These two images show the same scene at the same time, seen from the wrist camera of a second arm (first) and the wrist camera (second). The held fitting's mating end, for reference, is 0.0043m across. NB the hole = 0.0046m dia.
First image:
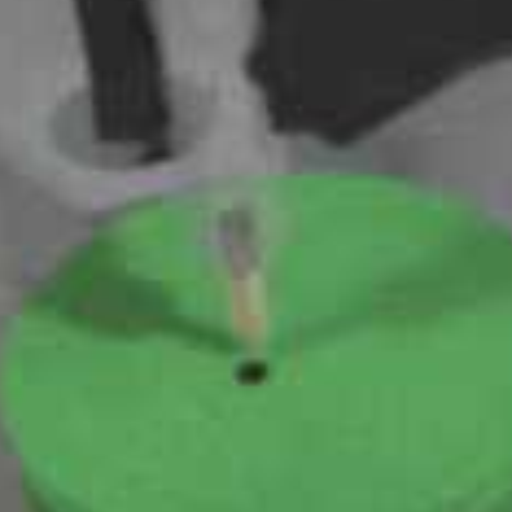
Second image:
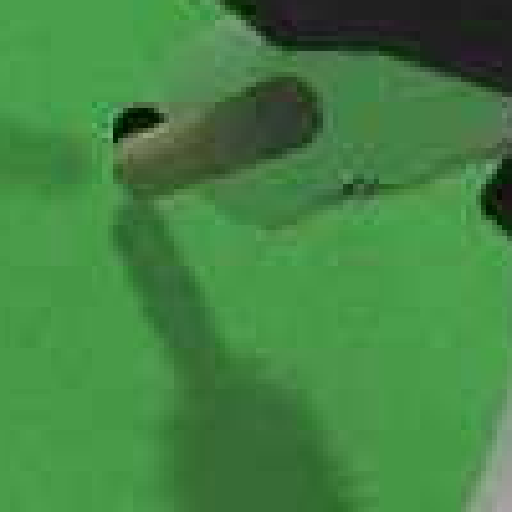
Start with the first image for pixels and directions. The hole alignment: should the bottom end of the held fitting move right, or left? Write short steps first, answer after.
Tip at [252, 333], hole at [251, 372]
Gap along the axis ≈ 3.4 mm
Pushed straight in, it lands at [255, 353]
Its miss has a component of 5.9 px right
Scale that way ≈ 7.91 px/mm
Offset = 5.9 / 7.91 = 0.7 mm
Answer: Left
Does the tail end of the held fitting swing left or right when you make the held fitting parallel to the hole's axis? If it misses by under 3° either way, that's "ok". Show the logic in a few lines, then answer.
Tip at [252, 333]
30 mm back along its center line: [221, 133]
If it were straight, that would be at [224, 139]
The difference has a component of 1.8 px left
At about 8.59 px/mm, that's 1.8 / 8.59 = 0.2 mm
Its tail end leans asin(0.2 / 30) = 0° that way
Answer: ok
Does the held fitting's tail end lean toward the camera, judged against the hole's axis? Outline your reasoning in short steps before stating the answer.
Tip at [252, 333]
30 mm back along its center line: [221, 133]
If it were straight, that would be at [224, 139]
The difference has a component of 5.6 px away from the camera
At about 4.93 px/mm, that's 5.6 / 4.93 = 1.1 mm
Its tail end leans asin(1.1 / 30) = 2° that way, so its tip points toward the camera
Answer: No
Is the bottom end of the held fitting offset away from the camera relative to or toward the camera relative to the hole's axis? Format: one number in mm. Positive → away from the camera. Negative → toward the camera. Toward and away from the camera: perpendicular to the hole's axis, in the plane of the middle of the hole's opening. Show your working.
The first image: tip at [252, 333], hole at [251, 372]
The second image: tip at [141, 168], hole at [143, 138]
Let g be the gap along the axis, d the offset away from the first image's camera, and s the offset to the right in the first image
s ≈ 0.8 mm
In the first image it looks 5.0 mm out along the axis: 0.75 g + 0.66 d = 5.0
In the second image it looks -1.0 mm out along the axis: 0.53 g - 0.66 d - 0.53 s = -1.0
Solving: g = 3.5 mm, d = 3.6 mm
Answer: 3.6
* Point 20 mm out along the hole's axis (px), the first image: [233, 248]
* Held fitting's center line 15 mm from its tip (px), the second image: [265, 121]
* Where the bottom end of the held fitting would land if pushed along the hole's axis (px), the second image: [115, 180]
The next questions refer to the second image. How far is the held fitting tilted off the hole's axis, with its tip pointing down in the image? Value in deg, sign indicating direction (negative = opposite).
-2
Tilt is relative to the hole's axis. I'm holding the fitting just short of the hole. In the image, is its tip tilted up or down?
Up
